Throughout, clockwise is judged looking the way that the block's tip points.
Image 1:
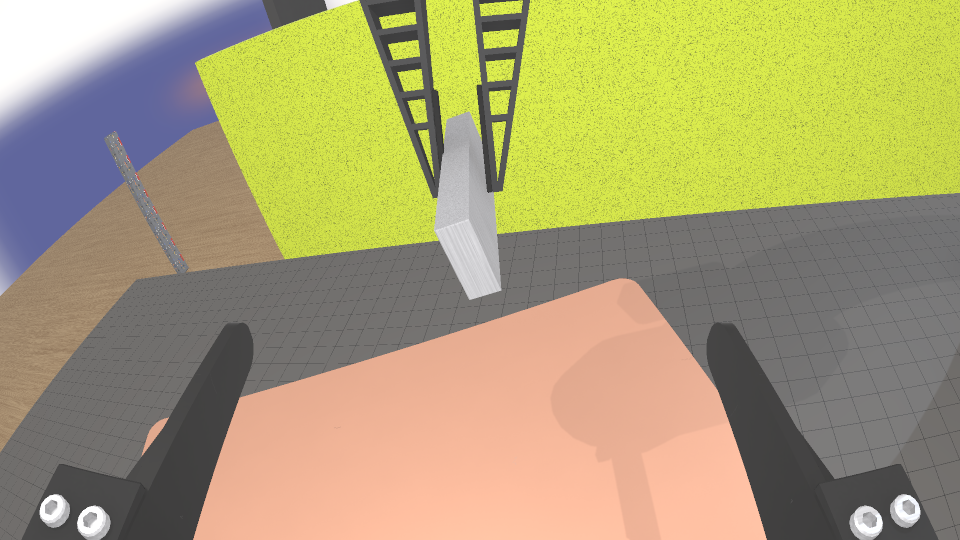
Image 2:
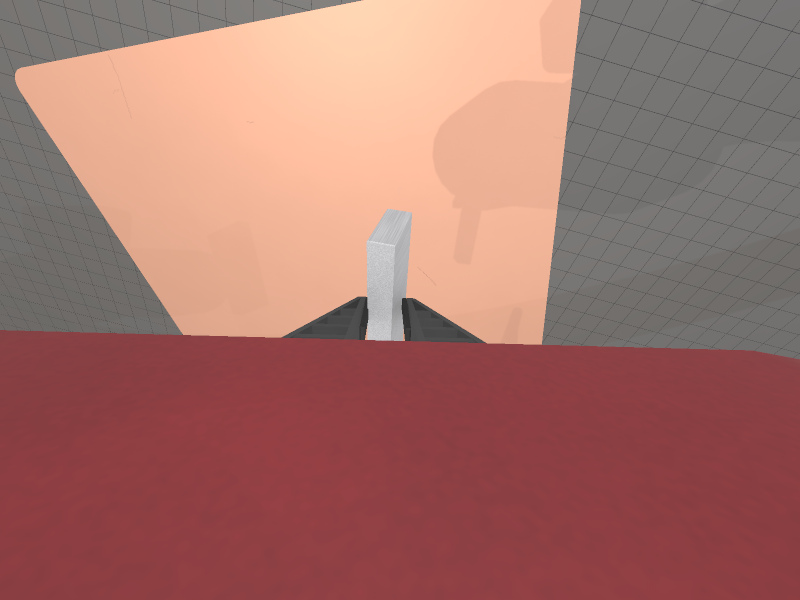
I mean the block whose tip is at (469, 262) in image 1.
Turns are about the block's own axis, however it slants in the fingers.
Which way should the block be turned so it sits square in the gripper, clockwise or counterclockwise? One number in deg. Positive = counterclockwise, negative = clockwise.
15
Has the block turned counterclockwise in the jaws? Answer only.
no
